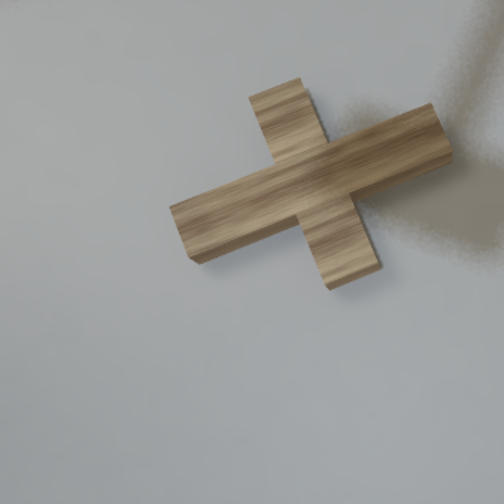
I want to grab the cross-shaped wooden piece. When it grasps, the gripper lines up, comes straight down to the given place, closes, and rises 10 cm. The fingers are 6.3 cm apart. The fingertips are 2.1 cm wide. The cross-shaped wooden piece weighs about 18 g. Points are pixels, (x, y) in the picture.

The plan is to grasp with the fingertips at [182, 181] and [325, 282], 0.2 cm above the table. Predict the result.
A finger hits the cross-shaped wooden piece on the way in.
